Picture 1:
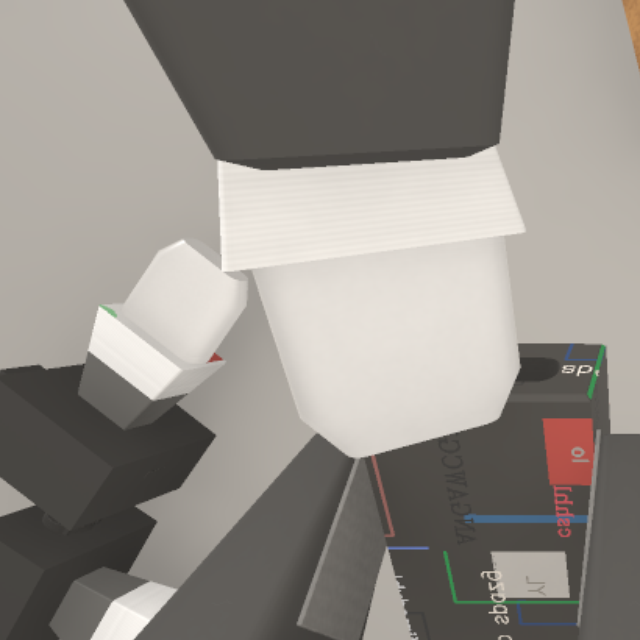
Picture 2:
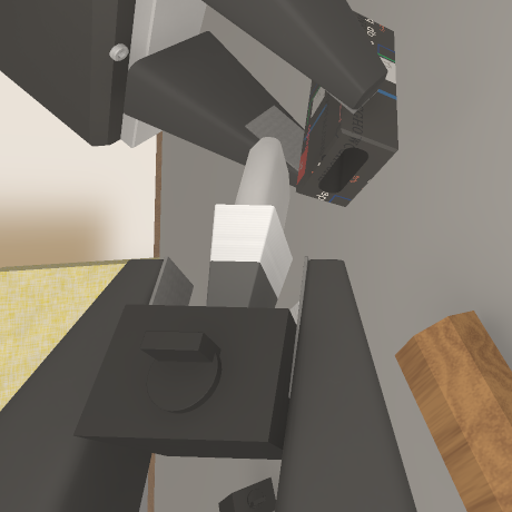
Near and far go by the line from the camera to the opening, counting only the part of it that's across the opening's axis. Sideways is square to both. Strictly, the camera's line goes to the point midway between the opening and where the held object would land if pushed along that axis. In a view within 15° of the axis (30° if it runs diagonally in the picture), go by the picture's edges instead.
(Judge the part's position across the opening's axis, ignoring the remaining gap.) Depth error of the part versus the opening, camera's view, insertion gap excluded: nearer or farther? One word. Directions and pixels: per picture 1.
nearer

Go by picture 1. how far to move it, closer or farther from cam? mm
farther, 16.3 mm

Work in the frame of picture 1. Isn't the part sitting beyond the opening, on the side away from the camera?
No

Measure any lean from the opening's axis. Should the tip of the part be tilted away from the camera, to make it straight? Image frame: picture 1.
No

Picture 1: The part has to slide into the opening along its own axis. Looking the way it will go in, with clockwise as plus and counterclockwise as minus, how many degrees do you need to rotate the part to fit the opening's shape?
+29°

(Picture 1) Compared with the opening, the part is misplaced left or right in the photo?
Left

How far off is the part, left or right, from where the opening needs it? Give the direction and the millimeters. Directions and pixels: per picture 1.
7.0 mm left
